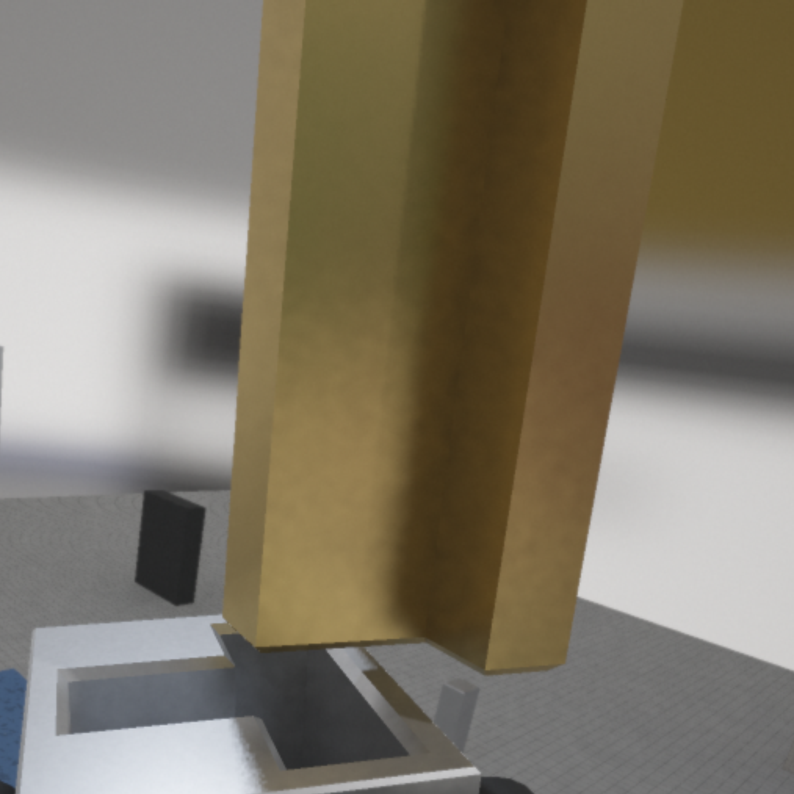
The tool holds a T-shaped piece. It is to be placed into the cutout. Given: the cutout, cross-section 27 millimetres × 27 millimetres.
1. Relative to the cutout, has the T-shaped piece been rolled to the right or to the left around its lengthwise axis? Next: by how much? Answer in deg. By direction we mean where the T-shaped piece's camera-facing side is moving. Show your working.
Across its tip, its midline runs from (247, 640) to (461, 628)
Matched to the cutout, that would run from (241, 635) to (470, 633)
So it's rolled about 8° to the right
Answer: Right, 8°

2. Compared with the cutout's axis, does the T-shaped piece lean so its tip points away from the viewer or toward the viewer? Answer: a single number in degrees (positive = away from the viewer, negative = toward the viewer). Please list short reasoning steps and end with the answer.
If it were straight, the T-shaped piece would be seen about 67° from end-on
It's seen about 73° from end-on
Its tail end leans 73 - 67 = 6° away from the viewer, so its tip points toward the viewer
Answer: -6

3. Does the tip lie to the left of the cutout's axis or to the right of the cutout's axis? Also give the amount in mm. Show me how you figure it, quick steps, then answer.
Tip at (360, 634), cutout at (215, 685)
Gap along the axis ≈ 4.3 mm
Pushed straight in, it lands at (357, 675)
Its miss has a component of 141.6 px to the right
Scale that way ≈ 10.58 px/mm
Offset = 141.6 / 10.58 = 13.4 mm
Answer: Right, 13.4 mm

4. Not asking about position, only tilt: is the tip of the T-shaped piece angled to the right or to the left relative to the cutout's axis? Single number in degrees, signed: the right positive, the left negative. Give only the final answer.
-3

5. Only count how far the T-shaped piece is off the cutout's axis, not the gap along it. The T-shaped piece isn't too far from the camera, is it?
Yes, it is.

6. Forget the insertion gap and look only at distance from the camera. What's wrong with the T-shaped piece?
Too far from the camera.
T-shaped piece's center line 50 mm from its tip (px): (426, 34)
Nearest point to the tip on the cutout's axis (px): (215, 643)
